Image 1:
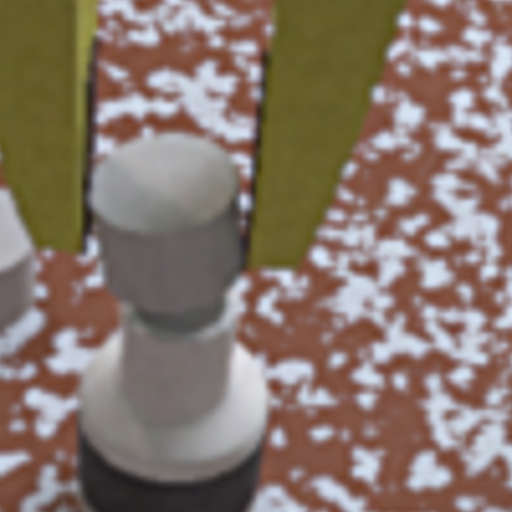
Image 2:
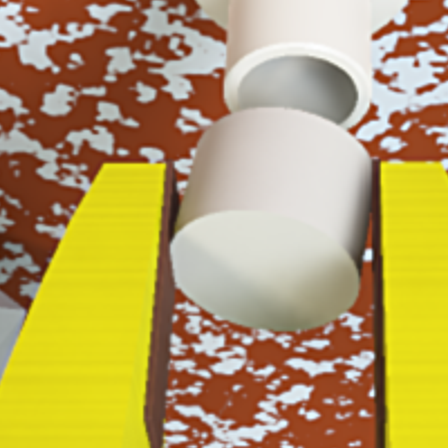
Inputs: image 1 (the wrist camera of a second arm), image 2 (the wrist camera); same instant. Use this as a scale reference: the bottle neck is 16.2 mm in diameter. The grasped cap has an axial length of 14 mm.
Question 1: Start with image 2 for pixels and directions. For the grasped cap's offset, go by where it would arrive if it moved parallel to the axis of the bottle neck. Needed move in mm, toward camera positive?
2 mm
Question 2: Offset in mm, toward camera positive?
-2 mm
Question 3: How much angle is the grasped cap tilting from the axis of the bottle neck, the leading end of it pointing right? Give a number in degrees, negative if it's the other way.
8
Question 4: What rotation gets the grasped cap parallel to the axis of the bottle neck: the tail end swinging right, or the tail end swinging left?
Right
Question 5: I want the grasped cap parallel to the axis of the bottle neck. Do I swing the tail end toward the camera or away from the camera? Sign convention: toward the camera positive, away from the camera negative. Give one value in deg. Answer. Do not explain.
-3
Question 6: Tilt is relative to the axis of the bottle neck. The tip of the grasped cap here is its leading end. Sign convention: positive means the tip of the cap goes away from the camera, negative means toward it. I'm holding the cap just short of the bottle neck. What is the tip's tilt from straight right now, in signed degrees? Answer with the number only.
3
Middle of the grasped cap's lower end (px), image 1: x=173, y=263
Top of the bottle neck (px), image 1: x=180, y=298
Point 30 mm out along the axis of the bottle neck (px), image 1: x=191, y=135
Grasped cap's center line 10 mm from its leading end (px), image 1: x=166, y=206
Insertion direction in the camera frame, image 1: [-0.02, 0.62, 0.79]
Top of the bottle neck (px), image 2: x=297, y=96
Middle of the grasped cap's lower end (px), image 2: x=285, y=169
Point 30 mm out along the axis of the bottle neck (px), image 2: x=292, y=328
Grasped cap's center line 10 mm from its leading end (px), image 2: x=270, y=242
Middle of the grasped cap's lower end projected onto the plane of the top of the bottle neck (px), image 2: x=287, y=108
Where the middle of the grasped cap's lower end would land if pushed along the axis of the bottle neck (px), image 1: x=170, y=308
